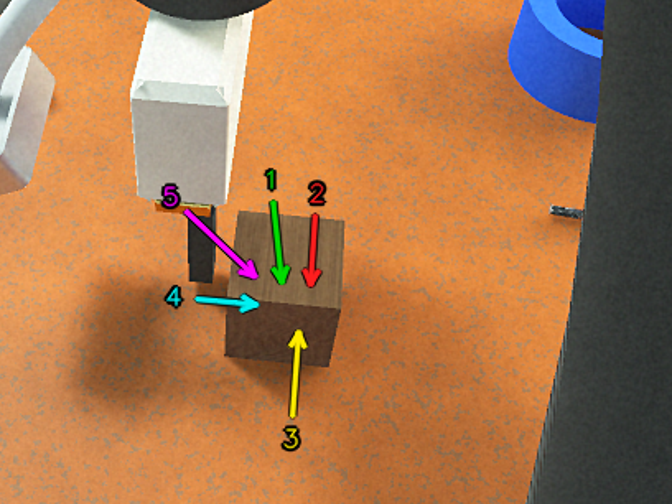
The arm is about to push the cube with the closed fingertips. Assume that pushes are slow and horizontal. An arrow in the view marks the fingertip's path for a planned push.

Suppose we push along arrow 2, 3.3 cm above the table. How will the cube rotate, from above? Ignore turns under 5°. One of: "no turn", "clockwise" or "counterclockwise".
clockwise

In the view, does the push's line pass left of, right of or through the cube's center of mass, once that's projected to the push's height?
Right of it

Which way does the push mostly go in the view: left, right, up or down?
down

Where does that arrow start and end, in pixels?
From (315, 216) to (310, 284)
